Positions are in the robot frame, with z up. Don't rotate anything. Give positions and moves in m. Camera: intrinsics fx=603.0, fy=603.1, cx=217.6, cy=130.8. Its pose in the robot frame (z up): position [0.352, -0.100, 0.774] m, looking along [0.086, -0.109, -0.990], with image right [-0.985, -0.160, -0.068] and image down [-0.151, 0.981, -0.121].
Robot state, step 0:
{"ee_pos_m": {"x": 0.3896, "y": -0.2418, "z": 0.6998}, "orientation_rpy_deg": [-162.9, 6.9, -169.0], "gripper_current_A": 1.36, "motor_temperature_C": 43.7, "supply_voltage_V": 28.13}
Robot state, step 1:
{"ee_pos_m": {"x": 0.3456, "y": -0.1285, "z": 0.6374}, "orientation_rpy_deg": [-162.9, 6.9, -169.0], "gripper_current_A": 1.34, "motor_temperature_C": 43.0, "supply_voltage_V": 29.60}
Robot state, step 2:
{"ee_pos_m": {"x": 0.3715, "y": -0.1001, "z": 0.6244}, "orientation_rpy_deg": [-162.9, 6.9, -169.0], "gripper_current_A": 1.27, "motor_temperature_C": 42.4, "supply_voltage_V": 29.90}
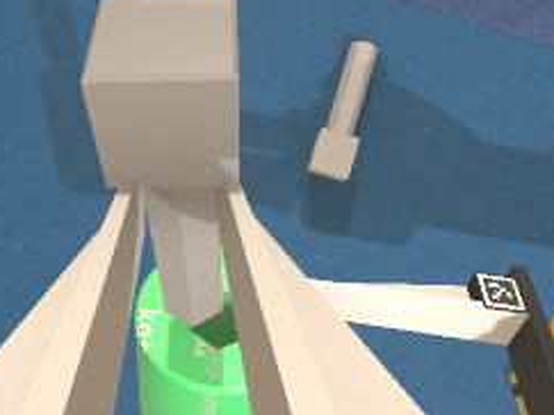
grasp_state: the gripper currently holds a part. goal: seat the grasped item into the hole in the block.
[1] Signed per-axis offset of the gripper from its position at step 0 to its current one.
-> {"x": -0.0181, "y": 0.1417, "z": -0.0754}
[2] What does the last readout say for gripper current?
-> 1.27 A
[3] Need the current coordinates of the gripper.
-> {"x": 0.3715, "y": -0.1001, "z": 0.6244}
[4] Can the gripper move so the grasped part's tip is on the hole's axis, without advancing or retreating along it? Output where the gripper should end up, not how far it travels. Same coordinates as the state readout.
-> {"x": 0.3630, "y": -0.1023, "z": 0.6224}
